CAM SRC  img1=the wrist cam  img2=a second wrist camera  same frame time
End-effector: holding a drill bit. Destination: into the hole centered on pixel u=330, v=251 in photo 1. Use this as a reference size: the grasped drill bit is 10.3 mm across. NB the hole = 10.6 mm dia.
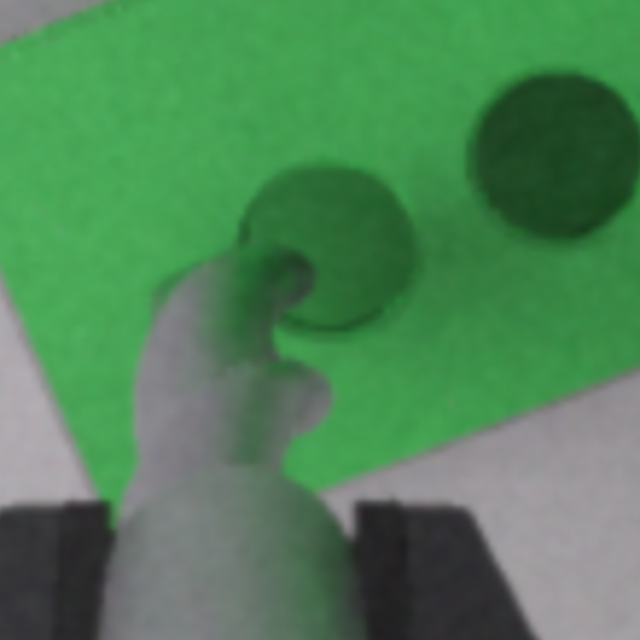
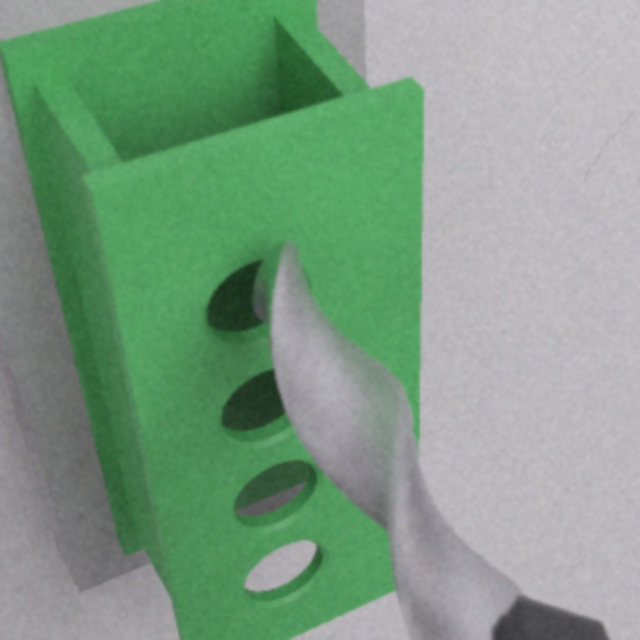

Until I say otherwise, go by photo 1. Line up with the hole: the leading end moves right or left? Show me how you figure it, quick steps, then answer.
Leading end at (233, 290), hole at (330, 251)
Gap along the axis ≈ 3.7 mm
Pushed straight in, it lands at (238, 277)
Its miss has a component of 92.5 px left
Scale that way ≈ 16.17 px/mm
Offset = 92.5 / 16.17 = 5.7 mm
Answer: right
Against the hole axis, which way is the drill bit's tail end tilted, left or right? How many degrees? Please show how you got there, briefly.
Leading end at (233, 290)
50 mm back along its center line: (233, 570)
If it were straight, that would be at (129, 535)
The difference has a component of 103.1 px right
At about 23.92 px/mm, that's 103.1 / 23.92 = 4.3 mm
Its tail end leans asin(4.3 / 50) = 5° that way, so its leading end points left
Answer: 5° right
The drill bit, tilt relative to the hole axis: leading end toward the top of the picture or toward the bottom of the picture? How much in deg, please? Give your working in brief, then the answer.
Leading end at (233, 290)
50 mm back along its center line: (233, 570)
If it were straight, that would be at (129, 535)
The difference has a component of 33.7 px toward the bottom of the picture
At about 22.77 px/mm, that's 33.7 / 22.77 = 1.5 mm
Its tail end leans asin(1.5 / 50) = 2° that way, so its leading end points toward the top of the picture
Answer: 2° up
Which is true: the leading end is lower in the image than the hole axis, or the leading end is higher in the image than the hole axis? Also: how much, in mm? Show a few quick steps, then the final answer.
Leading end at (233, 290), hole at (330, 251)
Gap along the axis ≈ 3.7 mm
Pushed straight in, it lands at (238, 277)
Its miss has a component of 28.0 px toward the bottom of the picture
Scale that way ≈ 15.88 px/mm
Offset = 28.0 / 15.88 = 1.8 mm
Answer: 1.8 mm lower
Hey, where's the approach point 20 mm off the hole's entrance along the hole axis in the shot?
(312, 321)
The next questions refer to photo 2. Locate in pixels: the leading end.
(276, 281)
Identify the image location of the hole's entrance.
(258, 305)
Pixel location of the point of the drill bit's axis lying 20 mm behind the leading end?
(363, 433)
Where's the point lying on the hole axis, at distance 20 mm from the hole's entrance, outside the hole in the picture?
(351, 437)
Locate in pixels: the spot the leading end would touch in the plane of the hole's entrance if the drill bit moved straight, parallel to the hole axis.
(259, 258)
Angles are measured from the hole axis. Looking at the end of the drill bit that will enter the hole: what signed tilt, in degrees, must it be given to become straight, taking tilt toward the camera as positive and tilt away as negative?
-2°
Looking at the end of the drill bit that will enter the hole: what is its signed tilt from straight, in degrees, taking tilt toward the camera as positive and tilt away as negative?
2°
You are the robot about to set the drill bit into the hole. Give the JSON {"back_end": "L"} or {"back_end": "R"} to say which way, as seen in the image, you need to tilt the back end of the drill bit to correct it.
{"back_end": "R"}
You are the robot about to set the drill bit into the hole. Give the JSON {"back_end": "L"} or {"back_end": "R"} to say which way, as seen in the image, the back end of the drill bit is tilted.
{"back_end": "L"}
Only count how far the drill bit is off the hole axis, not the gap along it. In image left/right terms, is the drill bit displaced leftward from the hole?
No
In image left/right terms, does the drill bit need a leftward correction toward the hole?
Yes
